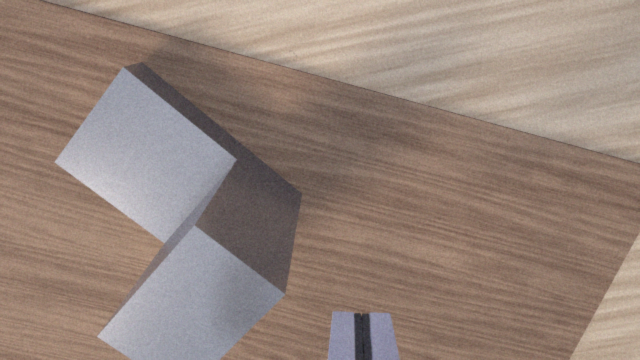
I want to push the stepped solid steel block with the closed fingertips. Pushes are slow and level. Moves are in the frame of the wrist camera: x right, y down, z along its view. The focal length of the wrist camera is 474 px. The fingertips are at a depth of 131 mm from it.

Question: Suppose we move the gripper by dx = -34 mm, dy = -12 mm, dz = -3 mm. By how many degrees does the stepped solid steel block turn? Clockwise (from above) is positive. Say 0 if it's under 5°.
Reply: 0

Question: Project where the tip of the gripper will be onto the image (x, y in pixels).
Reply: (235, 285)

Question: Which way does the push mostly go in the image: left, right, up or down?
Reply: left

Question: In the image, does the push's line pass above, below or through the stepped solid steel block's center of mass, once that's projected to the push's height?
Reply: Through it
